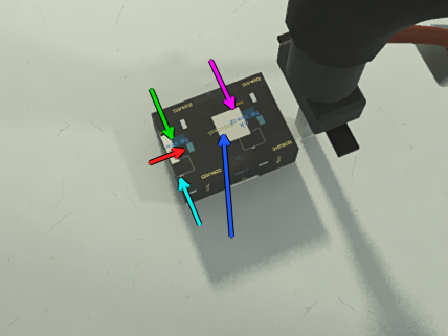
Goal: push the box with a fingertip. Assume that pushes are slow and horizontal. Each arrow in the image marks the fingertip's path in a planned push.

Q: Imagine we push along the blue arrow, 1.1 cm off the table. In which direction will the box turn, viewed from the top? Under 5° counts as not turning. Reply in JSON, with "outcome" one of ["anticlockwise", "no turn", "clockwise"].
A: {"outcome": "no turn"}
